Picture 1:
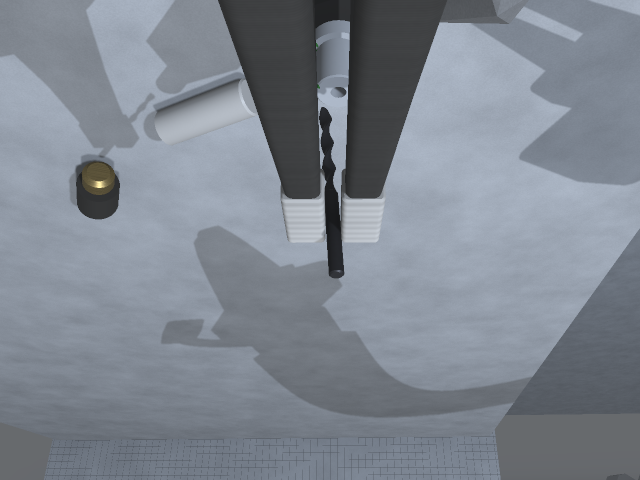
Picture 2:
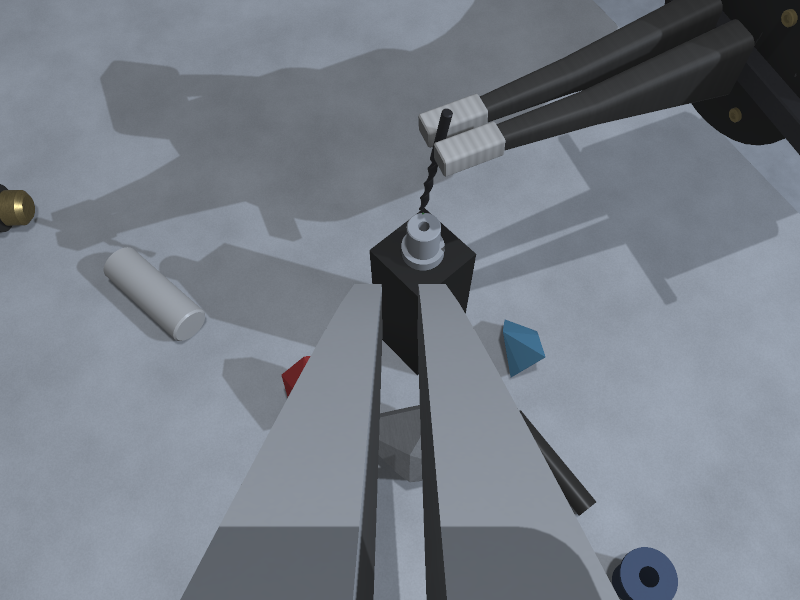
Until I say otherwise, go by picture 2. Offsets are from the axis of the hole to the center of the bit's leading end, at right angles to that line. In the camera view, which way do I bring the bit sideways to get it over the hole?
To the right
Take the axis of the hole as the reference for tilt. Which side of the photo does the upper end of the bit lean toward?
The right.
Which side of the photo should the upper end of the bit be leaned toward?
The left.
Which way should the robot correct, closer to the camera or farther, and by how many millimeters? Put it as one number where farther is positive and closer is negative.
-3.5 mm
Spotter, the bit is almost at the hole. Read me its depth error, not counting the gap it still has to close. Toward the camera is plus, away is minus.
-3.5 mm
